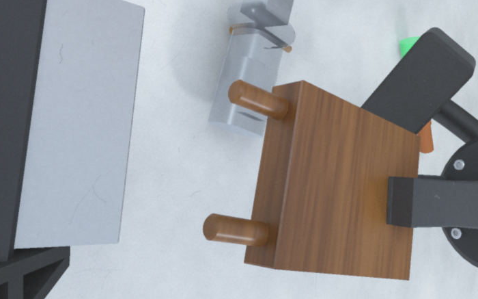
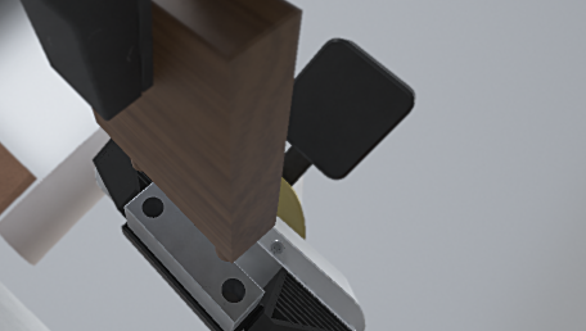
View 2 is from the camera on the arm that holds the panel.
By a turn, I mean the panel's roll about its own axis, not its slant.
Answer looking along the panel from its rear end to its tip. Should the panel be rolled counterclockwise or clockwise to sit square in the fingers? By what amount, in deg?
Counterclockwise, 3°
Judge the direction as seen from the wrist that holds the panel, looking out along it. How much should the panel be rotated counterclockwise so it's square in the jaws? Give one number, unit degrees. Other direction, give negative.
3
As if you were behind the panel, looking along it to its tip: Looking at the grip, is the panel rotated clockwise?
Yes
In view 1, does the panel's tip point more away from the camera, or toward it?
Toward
